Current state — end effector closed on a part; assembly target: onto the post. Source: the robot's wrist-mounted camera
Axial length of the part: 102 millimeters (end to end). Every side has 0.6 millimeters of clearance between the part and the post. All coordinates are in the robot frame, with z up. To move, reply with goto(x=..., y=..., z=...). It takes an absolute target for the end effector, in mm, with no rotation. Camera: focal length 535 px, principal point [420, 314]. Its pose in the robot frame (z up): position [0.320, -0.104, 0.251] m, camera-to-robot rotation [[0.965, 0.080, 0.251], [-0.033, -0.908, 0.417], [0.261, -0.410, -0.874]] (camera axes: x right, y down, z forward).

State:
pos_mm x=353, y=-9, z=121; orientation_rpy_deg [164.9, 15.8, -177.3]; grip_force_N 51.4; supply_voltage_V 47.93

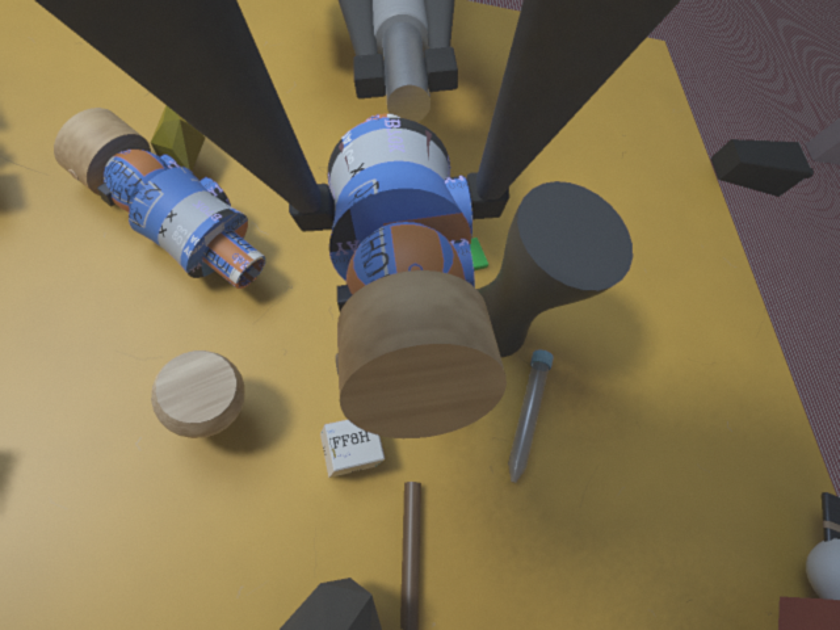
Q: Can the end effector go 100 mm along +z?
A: goto(x=353, y=-9, z=221)
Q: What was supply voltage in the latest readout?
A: 47.93 V
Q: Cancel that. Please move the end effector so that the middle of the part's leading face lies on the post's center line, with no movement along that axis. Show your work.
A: Now at x=353, y=-9, z=121
Move by x=9, y=1, z=3
x: 353 + 9 = 362
y: -9 + 1 = -8
z: 121 + 3 = 124
=> goto(x=362, y=-8, z=124)
